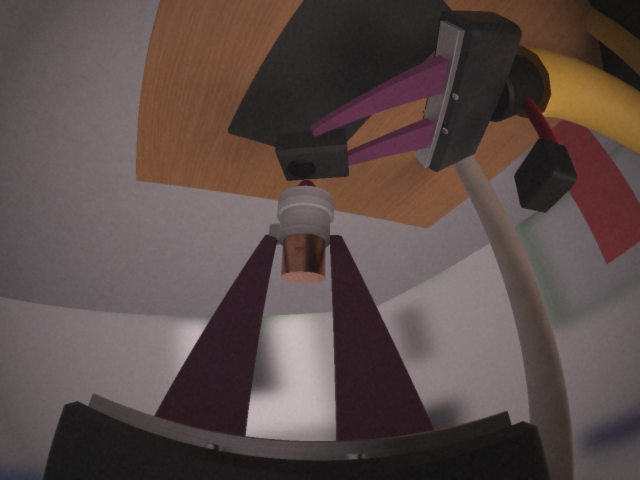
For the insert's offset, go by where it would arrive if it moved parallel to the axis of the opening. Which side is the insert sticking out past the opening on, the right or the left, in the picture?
right
